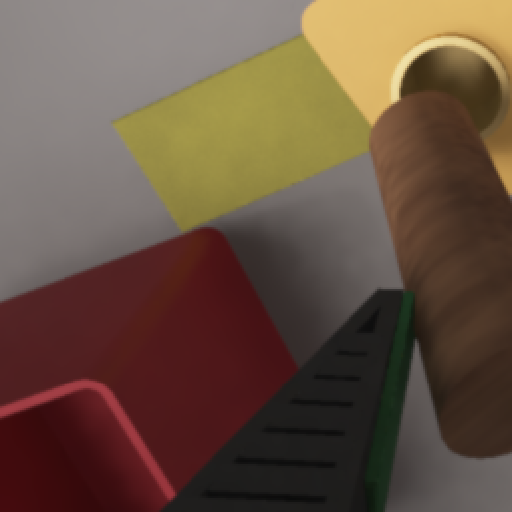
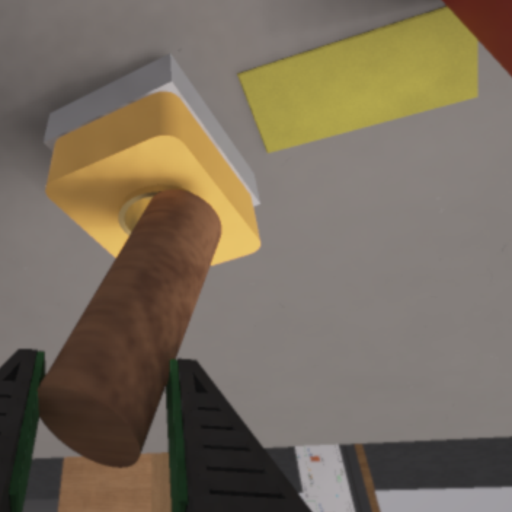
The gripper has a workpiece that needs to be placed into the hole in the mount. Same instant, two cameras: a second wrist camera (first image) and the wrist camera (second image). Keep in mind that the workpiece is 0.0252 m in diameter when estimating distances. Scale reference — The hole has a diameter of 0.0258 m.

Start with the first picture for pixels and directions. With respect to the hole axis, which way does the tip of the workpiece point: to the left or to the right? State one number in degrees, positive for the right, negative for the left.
-24
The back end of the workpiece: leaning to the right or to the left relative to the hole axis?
right
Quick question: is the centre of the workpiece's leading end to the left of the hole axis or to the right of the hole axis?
left
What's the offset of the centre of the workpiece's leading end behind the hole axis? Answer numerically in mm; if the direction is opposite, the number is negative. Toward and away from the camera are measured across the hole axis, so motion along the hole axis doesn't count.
10
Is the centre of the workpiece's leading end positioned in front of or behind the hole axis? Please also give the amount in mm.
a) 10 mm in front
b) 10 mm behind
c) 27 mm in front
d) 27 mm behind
b
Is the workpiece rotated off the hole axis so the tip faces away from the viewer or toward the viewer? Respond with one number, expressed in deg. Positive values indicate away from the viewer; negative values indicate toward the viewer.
-4
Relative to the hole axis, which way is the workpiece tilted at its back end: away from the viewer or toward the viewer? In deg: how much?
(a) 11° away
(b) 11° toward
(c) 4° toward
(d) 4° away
d
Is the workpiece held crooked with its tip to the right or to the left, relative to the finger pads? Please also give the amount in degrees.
left, 22°
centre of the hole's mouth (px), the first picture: (450, 94)
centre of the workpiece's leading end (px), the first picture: (421, 135)
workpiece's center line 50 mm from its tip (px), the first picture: (482, 302)
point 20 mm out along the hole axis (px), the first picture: (439, 130)
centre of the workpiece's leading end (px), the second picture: (183, 221)
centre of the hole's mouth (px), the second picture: (161, 219)
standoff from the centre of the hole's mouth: 6 mm
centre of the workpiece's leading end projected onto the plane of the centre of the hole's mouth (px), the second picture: (182, 205)
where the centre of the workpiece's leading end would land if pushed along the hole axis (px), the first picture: (425, 123)
